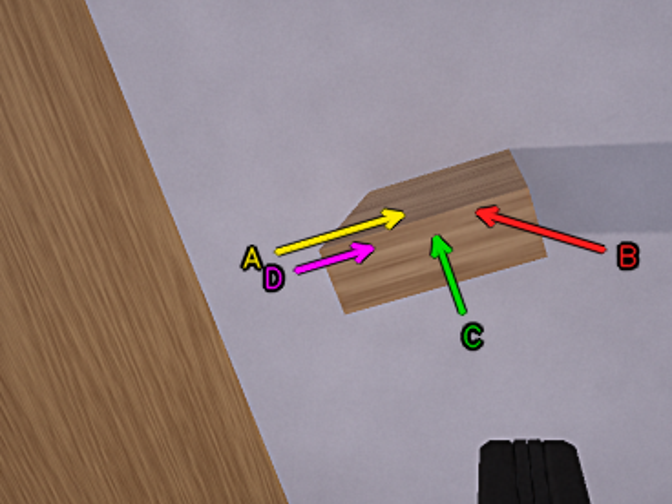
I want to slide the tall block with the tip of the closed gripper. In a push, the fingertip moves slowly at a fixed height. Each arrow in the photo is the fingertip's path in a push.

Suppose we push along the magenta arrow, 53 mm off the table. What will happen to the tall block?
It slides along with almost no turn.
